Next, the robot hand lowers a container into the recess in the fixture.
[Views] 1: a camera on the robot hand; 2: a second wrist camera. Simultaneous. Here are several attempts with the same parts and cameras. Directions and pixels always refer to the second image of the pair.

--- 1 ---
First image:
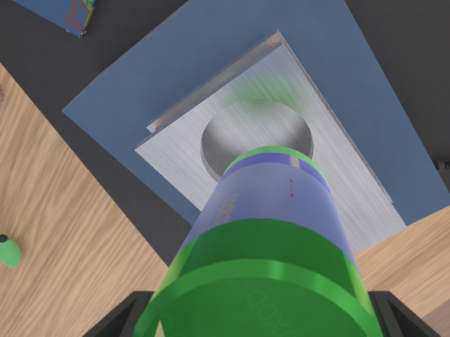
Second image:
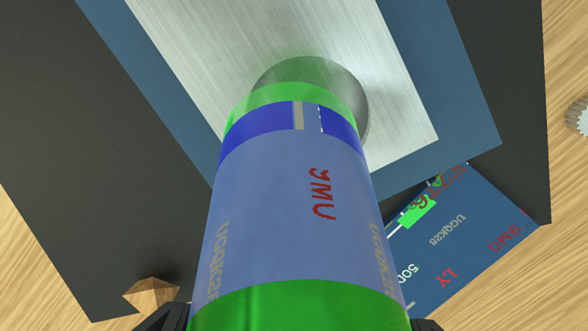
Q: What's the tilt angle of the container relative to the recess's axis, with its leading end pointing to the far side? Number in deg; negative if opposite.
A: -18
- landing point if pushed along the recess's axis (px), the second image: (295, 113)
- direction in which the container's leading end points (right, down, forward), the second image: [-0.04, -0.65, 0.76]

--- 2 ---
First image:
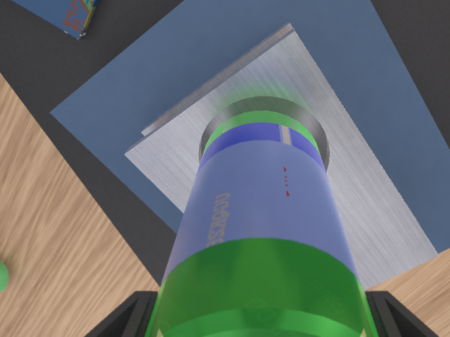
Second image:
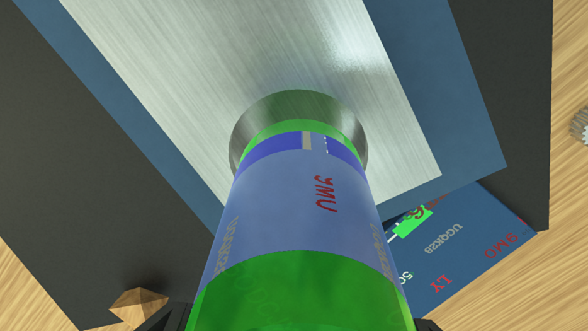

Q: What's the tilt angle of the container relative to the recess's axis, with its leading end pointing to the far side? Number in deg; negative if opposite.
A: 0
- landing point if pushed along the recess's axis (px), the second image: (300, 163)
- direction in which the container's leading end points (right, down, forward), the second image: [0.00, -0.45, 0.89]

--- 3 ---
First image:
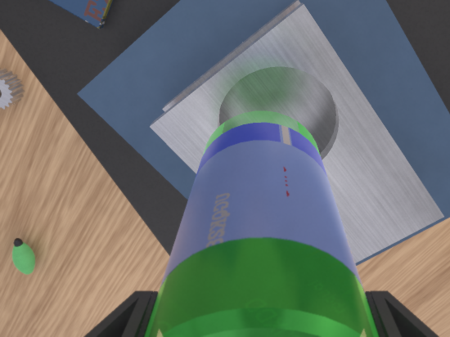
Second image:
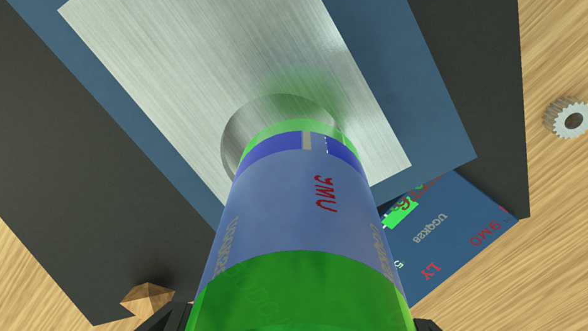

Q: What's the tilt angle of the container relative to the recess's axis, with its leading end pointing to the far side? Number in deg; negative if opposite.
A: 0
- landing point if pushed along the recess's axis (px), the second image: (300, 146)
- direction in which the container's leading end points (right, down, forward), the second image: [0.00, -0.45, 0.89]

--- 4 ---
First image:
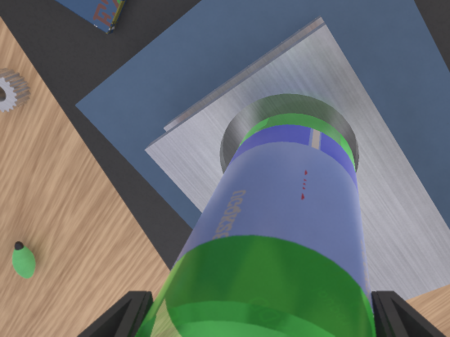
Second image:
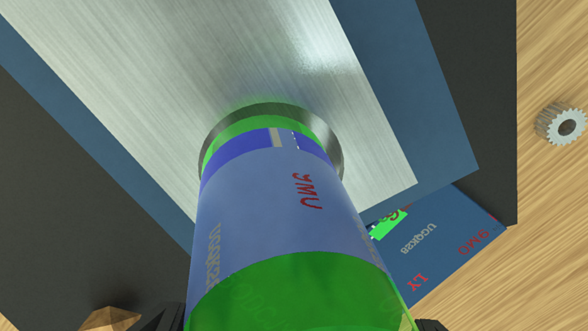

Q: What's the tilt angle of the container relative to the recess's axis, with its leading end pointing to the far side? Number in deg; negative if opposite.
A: -1
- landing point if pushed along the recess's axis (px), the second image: (265, 168)
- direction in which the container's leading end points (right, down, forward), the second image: [-0.17, -0.47, 0.87]
